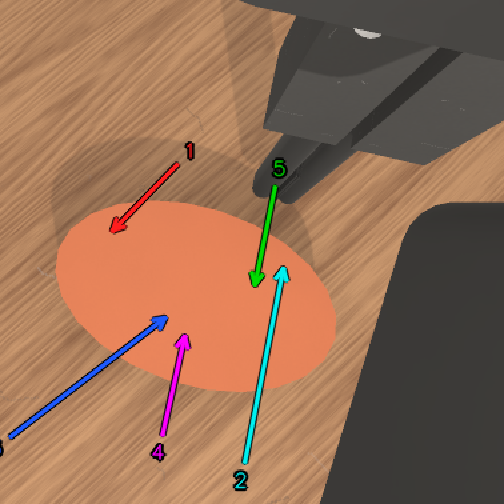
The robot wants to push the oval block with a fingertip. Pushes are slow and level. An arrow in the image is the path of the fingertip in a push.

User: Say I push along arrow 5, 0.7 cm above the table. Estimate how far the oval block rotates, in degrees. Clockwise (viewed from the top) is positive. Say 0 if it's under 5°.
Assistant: 20
